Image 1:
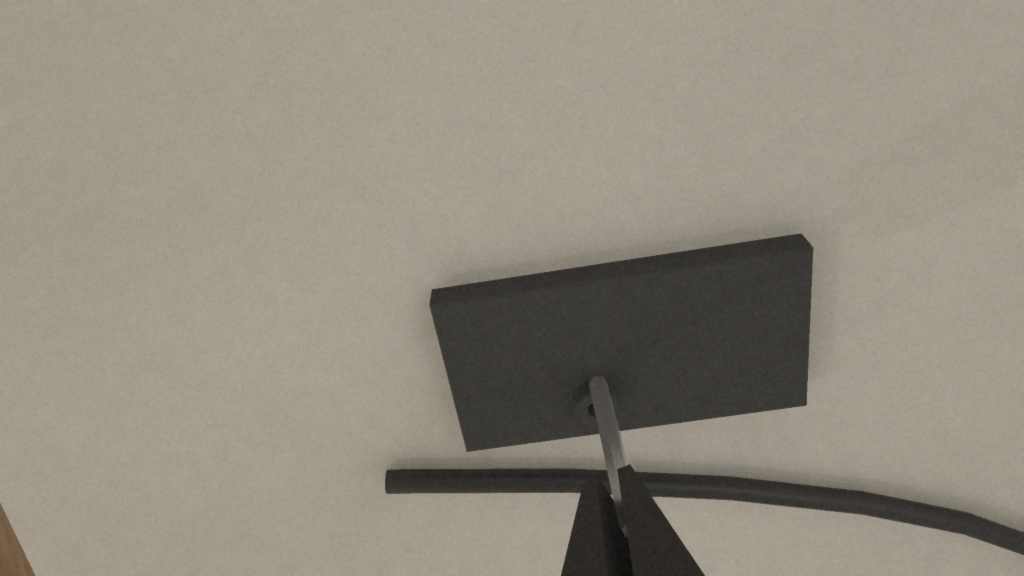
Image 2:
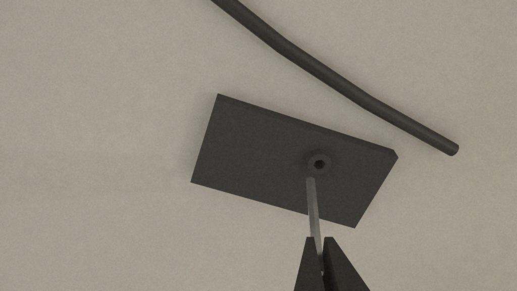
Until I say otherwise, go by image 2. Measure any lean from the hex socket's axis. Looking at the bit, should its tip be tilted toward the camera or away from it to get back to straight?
away
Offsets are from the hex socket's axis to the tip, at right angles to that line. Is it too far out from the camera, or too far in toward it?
Too far out from the camera, 5 mm.
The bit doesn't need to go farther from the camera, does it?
No, it doesn't.
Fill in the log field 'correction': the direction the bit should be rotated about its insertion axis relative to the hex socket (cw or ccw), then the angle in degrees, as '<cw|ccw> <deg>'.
cw 19
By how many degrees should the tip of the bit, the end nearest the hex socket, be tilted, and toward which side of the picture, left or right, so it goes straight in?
4° to the left
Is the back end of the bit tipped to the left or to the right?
left
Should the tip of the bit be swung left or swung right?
It should be swung left.
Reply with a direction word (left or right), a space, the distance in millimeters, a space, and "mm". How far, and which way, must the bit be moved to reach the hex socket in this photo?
right 4 mm
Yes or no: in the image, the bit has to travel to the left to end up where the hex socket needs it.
No
